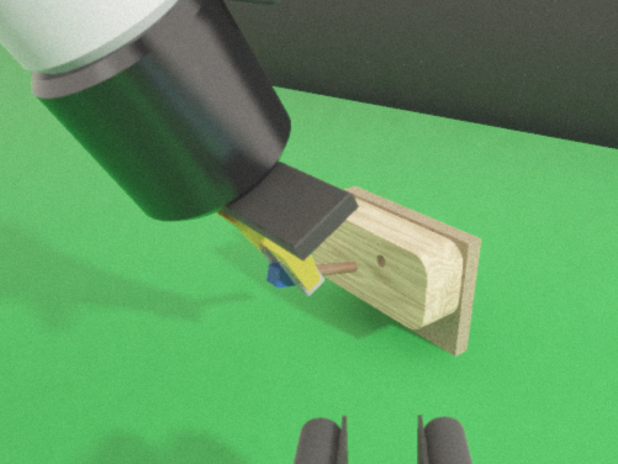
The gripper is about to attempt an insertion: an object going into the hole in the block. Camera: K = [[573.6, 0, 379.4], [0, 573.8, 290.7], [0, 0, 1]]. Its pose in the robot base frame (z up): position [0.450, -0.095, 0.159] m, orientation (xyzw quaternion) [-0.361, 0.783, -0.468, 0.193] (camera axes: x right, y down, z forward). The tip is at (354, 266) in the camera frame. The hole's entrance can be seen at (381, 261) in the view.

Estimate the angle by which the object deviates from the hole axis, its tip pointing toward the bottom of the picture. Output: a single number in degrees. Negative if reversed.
10
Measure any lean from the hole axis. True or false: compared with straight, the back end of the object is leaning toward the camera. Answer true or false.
true
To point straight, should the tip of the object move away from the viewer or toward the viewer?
toward
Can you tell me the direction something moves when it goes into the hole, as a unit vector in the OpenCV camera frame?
[0.75, -0.30, 0.59]
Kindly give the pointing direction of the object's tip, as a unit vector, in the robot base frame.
[0.04, -0.97, -0.22]
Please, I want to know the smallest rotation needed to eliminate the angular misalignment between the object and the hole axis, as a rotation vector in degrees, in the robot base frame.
[-13, 0, -2]
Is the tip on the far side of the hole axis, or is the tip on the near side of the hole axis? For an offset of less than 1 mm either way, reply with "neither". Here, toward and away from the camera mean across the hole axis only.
Far side
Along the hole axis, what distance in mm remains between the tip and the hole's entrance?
11.8 mm
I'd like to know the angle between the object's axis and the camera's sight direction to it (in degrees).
47
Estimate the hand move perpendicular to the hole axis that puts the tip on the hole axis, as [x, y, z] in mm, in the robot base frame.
[-4.3, 0.0, 0.7]
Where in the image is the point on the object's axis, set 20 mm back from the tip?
(320, 270)
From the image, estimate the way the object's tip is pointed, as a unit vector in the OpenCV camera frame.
[0.69, -0.11, 0.71]
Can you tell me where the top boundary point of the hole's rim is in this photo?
(378, 254)
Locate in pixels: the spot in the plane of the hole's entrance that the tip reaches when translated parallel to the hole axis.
(374, 259)
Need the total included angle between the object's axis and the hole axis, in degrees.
13
